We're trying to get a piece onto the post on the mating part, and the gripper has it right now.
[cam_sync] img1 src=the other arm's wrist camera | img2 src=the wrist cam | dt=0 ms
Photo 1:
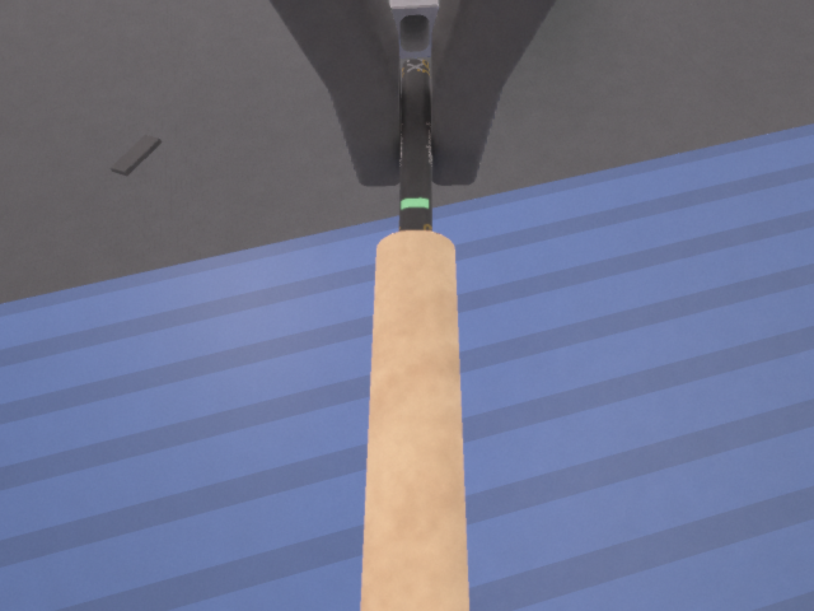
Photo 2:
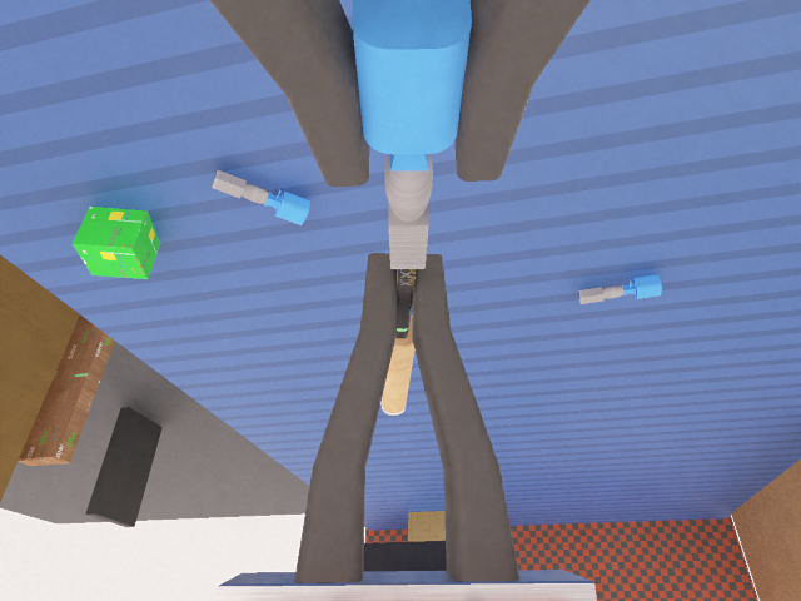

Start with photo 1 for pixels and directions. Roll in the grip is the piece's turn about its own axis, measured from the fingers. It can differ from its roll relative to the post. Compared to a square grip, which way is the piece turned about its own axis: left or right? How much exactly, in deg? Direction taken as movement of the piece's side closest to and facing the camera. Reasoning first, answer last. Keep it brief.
Across its leading end, its midline runs from (391, 35) to (438, 32)
Square in the fingers, that would run from (391, 35) to (438, 32)
So it's rolled about 0°
Final answer: 0 degrees
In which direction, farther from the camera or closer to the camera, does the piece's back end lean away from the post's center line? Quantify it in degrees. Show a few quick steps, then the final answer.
Leading end at (414, 34)
10 mm back along its center line: (412, 0)
If it were straight, that would be at (414, 4)
The difference has a component of 3.6 px closer to the camera
At about 4.55 px/mm, that's 3.6 / 4.55 = 0.8 mm
Its back end leans asin(0.8 / 10) = 5° that way, so its leading end points farther from the camera
Final answer: Closer, 5 degrees
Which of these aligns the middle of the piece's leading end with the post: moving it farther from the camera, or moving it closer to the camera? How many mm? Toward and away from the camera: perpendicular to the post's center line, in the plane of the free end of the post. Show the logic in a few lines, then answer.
Photo 1: leading end at (414, 34), post at (416, 77)
Photo 2: leading end at (407, 250), post at (406, 268)
Let g be the gap along the axis, d the offset away from photo 1's camera, and s the offset to the right in photo 1
s ≈ -0.3 mm
In photo 1 it looks 8.1 mm out along the axis: 0.62 g - 0.78 d = 8.1
In photo 2 it looks 5.1 mm out along the axis: 0.54 g + 0.84 d + 0.09 s = 5.1
Solving: g = 11.5 mm, d = -1.3 mm
Final answer: Farther, 1.3 mm
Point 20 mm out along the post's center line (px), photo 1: (416, 14)
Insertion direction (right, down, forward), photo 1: [-0.01, 0.88, -0.47]
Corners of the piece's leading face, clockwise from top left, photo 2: (390, 231), (424, 231), (425, 269), (390, 270)
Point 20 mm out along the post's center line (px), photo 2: (410, 228)
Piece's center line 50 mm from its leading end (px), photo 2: (409, 122)
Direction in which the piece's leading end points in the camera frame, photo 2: [0.01, 0.41, 0.91]
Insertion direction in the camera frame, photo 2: [-0.04, 0.48, 0.88]
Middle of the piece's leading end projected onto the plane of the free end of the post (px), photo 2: (405, 272)
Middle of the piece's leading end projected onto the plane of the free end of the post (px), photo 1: (414, 71)
